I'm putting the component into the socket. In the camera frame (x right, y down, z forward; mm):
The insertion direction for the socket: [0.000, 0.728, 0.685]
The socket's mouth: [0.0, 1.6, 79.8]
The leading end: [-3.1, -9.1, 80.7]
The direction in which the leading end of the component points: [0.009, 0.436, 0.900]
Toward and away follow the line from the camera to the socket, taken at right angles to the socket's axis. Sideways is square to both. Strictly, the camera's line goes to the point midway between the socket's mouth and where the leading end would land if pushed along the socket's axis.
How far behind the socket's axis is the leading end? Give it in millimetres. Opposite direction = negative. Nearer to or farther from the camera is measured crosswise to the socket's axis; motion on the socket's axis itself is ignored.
+8.1
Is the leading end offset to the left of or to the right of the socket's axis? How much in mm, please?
left, 2.9 mm
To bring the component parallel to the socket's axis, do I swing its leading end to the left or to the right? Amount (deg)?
left, 1°
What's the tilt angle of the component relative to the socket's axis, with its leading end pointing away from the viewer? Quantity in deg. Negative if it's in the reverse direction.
+21
